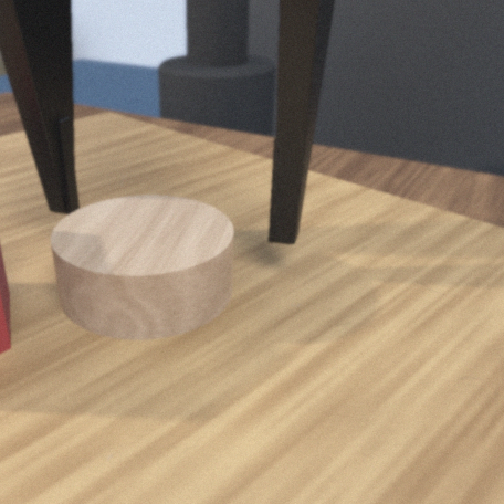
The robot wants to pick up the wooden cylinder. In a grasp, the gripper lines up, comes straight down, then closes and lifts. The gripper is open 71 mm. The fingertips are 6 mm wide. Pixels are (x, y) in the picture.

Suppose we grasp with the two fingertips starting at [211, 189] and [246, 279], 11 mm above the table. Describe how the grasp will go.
A finger catches its edge, and pushes it aside.
